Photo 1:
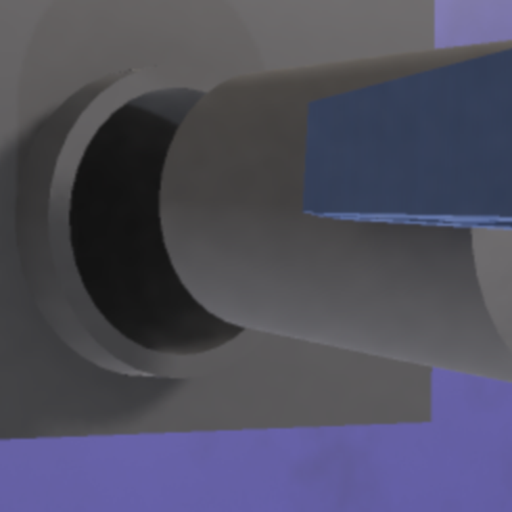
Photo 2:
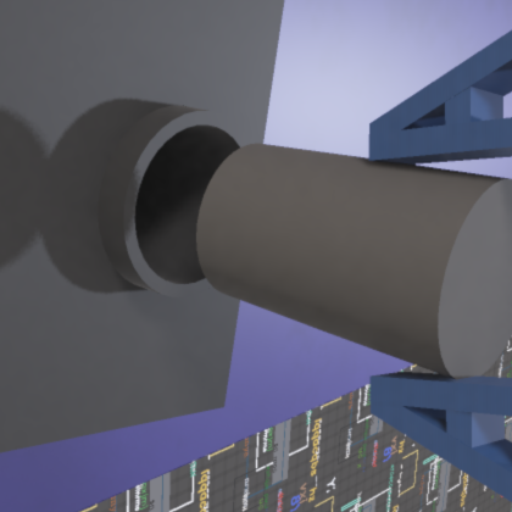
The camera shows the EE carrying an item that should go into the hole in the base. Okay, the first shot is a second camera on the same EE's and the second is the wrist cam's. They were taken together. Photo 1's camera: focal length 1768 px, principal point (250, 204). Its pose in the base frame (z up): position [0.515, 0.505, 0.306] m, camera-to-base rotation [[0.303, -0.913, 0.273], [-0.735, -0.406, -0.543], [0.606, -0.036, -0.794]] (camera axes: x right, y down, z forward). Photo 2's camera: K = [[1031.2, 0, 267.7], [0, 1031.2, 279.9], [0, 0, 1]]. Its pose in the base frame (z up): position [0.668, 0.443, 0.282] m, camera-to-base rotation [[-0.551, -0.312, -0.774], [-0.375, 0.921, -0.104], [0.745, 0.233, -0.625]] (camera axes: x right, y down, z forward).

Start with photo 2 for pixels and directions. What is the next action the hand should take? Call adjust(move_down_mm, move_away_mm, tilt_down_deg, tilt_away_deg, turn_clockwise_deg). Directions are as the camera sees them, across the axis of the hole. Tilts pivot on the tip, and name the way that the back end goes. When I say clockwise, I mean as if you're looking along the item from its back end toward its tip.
adjust(-0.1, 1.5, 1, -4, 0)
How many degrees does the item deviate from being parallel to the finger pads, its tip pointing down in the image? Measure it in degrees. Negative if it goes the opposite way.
-13
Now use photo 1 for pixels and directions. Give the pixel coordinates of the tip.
(265, 200)
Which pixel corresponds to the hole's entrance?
(183, 221)
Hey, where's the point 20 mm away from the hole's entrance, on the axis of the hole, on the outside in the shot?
(322, 214)
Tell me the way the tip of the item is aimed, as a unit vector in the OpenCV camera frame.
[-0.61, -0.03, 0.80]
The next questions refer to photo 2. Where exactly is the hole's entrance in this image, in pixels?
(196, 205)
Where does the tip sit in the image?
(248, 220)
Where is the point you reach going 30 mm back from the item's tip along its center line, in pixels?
(430, 266)
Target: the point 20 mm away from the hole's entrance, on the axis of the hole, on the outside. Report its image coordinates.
(296, 232)
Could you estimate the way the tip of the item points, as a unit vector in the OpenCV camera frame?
[-0.78, -0.23, 0.58]
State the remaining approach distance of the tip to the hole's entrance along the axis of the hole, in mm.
12.1 mm
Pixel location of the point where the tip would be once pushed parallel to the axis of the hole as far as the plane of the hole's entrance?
(189, 204)
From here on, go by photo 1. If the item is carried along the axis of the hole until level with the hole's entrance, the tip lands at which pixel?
(185, 205)
